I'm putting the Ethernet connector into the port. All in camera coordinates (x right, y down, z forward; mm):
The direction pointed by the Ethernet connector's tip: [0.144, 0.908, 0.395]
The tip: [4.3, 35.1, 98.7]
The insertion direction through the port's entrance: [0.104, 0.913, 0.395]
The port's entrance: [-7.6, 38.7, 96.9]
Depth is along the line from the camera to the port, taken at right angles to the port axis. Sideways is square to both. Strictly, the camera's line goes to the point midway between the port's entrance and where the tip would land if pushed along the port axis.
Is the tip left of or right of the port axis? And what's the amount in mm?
Right, 12.4 mm
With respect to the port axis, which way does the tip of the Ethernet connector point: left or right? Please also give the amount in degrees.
Right, 2°
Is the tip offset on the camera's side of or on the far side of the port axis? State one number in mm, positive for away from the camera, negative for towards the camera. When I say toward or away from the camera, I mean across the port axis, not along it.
1.6
